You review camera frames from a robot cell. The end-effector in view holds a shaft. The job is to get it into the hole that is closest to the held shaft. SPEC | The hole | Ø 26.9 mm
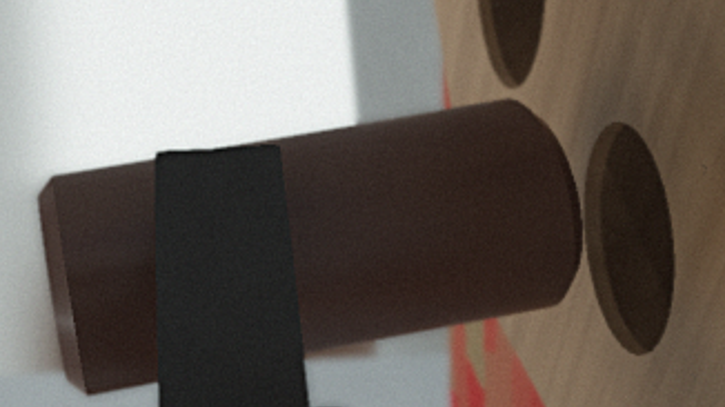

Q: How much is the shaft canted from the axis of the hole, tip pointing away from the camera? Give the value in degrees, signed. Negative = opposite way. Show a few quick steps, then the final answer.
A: If it were straight, the shaft would be seen about 73° from end-on
It's seen about 67° from end-on
Its back end leans 73 - 67 = 6° nearer to the camera, so its tip points further from the camera
Final answer: 6
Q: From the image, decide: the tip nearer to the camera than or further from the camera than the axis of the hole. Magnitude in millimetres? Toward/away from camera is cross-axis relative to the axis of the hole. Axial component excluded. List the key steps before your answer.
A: Tip at (539, 199), hole at (624, 237)
Gap along the axis ≈ 8.3 mm
Pushed straight in, it lands at (608, 196)
Its miss has a component of 12.6 px further from the camera
Scale that way ≈ 3.14 px/mm
Offset = 12.6 / 3.14 = 4.0 mm
Final answer: 4.0 mm further
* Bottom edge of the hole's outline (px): (635, 354)
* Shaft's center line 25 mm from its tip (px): (339, 235)
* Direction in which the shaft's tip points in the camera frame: [0.98, -0.16, 0.12]
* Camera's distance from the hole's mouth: 14.0 cm
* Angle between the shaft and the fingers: 81 deg
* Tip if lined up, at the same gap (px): (553, 240)
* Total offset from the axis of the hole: 6.3 mm
